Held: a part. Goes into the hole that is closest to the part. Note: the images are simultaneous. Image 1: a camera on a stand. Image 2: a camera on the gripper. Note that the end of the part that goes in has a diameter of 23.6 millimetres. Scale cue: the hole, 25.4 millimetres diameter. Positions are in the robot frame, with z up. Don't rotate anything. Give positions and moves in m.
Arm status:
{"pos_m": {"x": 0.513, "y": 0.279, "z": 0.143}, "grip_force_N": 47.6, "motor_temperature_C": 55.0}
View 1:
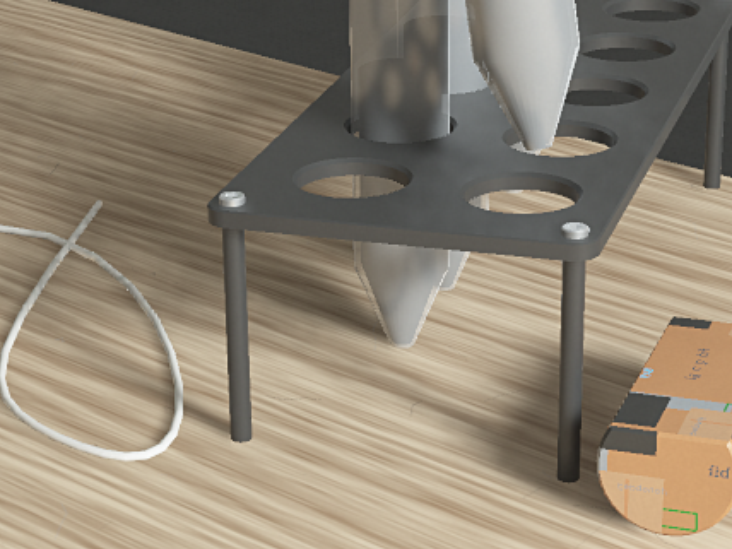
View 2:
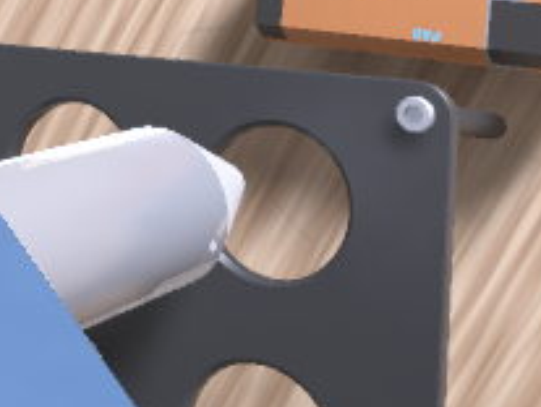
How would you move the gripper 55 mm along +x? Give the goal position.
{"x": 0.568, "y": 0.279, "z": 0.143}
